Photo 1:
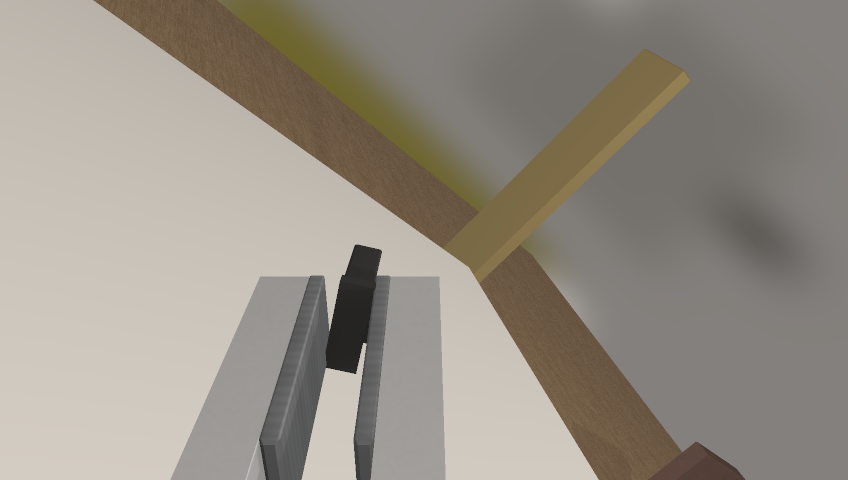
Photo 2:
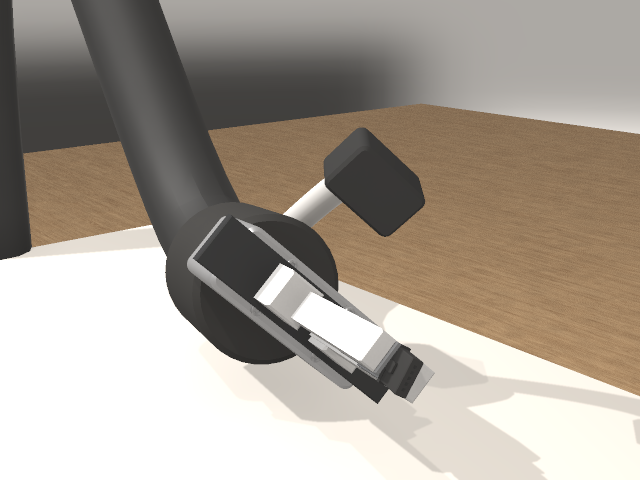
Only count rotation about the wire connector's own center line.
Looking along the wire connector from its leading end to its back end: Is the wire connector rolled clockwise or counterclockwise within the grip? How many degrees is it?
13° counterclockwise
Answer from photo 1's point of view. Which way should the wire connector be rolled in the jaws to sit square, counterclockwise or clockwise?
counterclockwise
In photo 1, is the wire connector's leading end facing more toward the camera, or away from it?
away
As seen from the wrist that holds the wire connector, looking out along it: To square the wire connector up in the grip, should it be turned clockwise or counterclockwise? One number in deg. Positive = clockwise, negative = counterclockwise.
-13
